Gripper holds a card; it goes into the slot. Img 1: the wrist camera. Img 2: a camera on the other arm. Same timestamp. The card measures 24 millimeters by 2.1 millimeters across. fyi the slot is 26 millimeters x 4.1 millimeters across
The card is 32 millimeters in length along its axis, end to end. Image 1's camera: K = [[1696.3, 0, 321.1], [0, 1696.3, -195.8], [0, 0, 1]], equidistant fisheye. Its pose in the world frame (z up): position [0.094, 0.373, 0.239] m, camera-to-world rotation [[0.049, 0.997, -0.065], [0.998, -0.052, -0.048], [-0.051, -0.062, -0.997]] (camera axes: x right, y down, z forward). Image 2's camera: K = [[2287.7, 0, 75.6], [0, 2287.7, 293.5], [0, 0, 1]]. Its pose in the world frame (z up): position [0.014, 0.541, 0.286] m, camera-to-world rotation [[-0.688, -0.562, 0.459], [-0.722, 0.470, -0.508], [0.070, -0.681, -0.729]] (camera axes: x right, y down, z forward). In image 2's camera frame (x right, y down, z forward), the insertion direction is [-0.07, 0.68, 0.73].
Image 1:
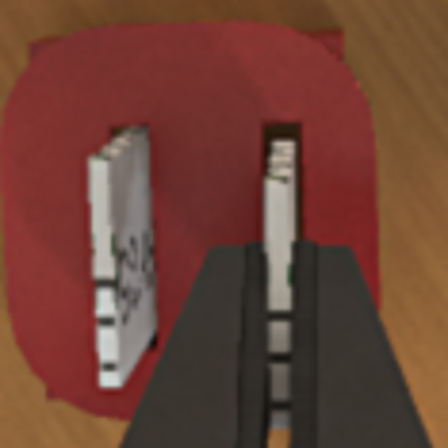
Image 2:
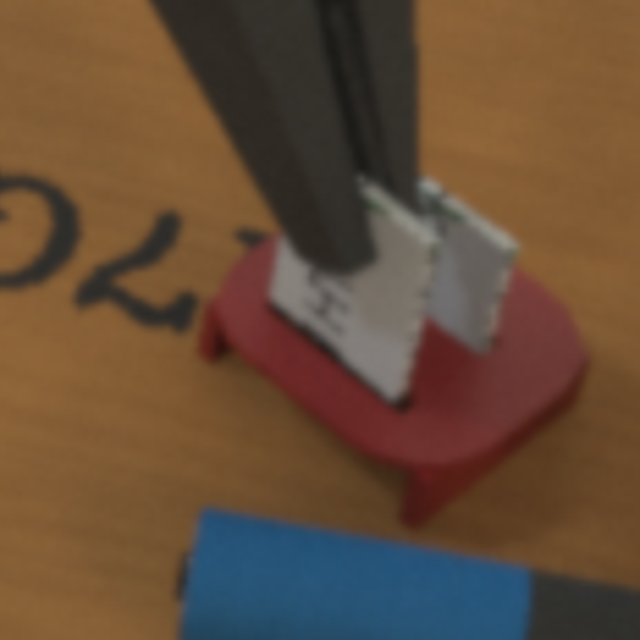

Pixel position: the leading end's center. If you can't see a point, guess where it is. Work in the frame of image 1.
(285, 246)
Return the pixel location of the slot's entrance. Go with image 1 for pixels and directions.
(284, 237)
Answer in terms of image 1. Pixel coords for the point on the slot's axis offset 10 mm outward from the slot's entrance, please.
(278, 255)
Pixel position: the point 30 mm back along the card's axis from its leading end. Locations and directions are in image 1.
(279, 303)
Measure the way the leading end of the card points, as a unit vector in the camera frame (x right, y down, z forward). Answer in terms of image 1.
[0.00, 0.08, 1.00]
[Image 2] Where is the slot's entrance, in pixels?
(341, 351)
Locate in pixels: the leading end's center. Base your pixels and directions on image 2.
(336, 345)
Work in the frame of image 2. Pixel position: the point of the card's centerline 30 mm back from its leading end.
(366, 199)
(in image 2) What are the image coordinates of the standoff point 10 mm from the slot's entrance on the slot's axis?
(352, 302)
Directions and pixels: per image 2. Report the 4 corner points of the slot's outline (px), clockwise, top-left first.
(264, 304), (283, 291), (420, 399), (401, 414)
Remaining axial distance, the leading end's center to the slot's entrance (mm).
0.4 mm
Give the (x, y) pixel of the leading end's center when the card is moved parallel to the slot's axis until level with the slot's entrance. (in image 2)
(335, 347)
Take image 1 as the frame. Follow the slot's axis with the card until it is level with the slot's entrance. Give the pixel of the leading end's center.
(286, 246)
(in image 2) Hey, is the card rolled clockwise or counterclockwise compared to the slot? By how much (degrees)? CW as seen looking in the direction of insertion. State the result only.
clockwise, 1.3 degrees
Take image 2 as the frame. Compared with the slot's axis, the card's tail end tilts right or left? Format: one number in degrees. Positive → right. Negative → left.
-0.9
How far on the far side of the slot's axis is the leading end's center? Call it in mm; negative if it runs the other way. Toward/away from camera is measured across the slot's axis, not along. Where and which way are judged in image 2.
+0.4
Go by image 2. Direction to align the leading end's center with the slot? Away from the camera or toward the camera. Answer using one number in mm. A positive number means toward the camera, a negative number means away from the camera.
+0.4
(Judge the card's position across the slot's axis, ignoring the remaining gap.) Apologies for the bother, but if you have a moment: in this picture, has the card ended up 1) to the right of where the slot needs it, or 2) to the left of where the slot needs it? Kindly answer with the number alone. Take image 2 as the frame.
2
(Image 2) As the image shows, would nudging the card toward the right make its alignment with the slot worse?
No
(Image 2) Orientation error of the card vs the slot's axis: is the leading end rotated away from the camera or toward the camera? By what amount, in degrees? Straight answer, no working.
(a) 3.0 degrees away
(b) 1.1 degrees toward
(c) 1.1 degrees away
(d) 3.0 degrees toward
a
